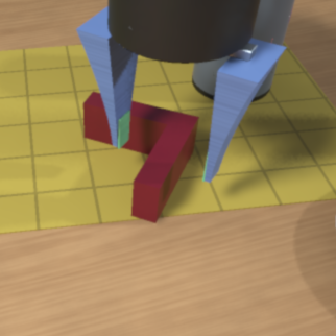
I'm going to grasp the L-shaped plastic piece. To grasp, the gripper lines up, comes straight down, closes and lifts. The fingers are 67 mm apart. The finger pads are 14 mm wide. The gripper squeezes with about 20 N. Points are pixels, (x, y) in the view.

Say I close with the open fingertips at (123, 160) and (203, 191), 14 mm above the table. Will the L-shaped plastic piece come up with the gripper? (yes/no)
yes
